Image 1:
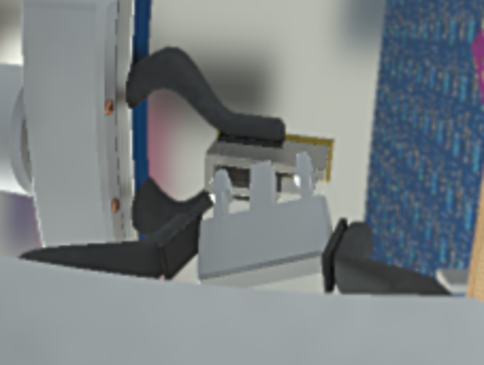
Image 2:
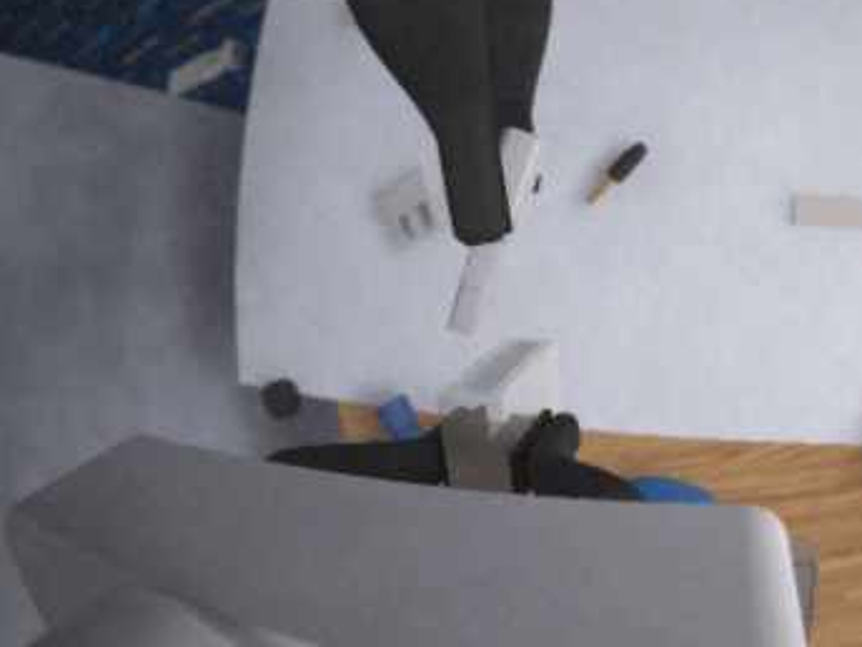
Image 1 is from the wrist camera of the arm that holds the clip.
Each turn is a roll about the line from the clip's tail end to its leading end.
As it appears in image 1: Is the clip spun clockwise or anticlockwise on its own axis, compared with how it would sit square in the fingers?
anticlockwise
